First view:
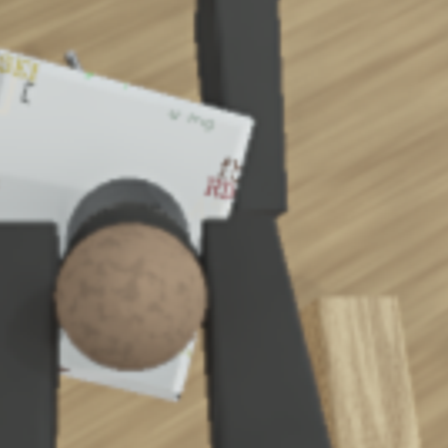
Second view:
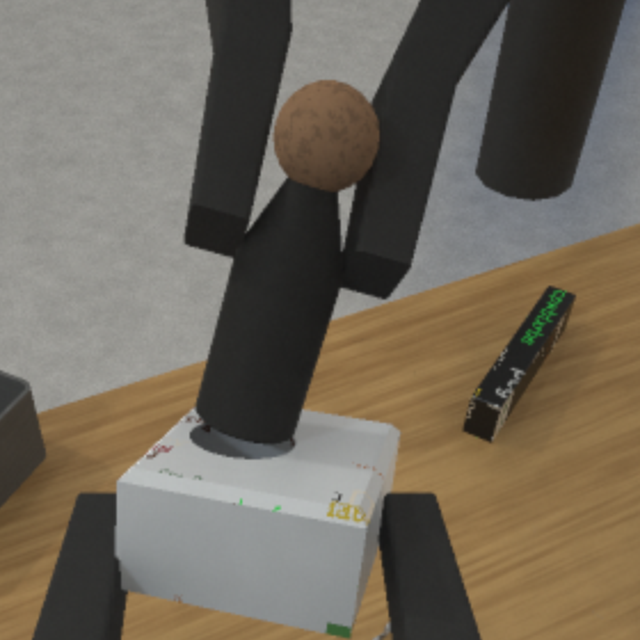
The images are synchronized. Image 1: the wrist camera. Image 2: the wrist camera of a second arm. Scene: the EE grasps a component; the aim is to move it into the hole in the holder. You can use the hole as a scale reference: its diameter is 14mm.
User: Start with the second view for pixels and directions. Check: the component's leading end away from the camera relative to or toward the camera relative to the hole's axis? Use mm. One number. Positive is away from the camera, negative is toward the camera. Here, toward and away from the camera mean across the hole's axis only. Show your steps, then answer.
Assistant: Leading end at (244, 422), hole at (242, 438)
Gap along the axis ≈ 1.3 mm
Pushed straight in, it lands at (243, 431)
Its miss has a component of 6.6 px away from the camera
Scale that way ≈ 2.72 px/mm
Offset = 6.6 / 2.72 = 2.4 mm
Answer: 2.4
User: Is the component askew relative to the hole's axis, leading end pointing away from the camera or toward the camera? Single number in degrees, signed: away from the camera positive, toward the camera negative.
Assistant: 1
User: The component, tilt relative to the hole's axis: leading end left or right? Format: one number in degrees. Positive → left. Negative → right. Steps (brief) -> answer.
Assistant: Leading end at (244, 422)
30 mm back along its center line: (309, 195)
If it were straight, that would be at (264, 186)
The difference has a component of 45.9 px right
At about 8.39 px/mm, that's 45.9 / 8.39 = 5.5 mm
Its rear end leans asin(5.5 / 30) = 11° that way, so its leading end points left
Answer: 11
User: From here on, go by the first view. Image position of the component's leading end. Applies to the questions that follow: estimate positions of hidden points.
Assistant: (130, 262)
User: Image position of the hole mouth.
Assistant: (128, 240)
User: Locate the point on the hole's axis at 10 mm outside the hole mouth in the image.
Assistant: (146, 247)
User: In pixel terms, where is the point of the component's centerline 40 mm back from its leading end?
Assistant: (130, 302)
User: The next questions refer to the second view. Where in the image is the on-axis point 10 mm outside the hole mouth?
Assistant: (249, 364)
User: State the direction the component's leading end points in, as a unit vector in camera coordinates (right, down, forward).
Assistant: [-0.27, 0.87, 0.42]
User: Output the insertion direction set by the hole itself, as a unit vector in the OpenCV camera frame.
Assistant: [-0.09, 0.91, 0.42]
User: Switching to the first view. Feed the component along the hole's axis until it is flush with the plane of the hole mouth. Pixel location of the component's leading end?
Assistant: (127, 261)
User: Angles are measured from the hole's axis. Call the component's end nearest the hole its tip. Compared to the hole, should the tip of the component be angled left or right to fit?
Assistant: Left.
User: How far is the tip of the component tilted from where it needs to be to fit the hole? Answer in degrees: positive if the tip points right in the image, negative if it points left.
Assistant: +10°
